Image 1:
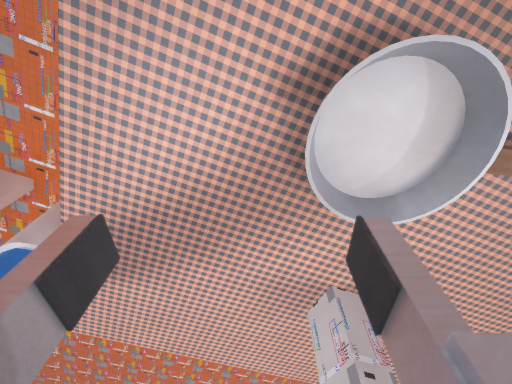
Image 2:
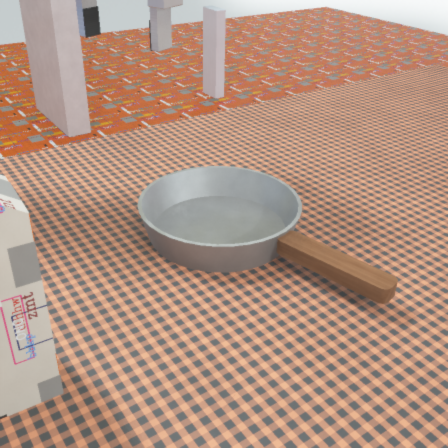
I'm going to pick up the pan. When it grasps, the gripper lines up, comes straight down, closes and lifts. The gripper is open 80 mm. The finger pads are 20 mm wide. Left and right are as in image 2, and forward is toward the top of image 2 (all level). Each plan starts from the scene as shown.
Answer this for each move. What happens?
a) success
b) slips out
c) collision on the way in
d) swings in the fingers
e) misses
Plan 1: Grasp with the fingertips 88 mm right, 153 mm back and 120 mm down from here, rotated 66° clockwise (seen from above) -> e
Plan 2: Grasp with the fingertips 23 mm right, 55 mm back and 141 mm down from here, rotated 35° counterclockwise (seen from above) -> d
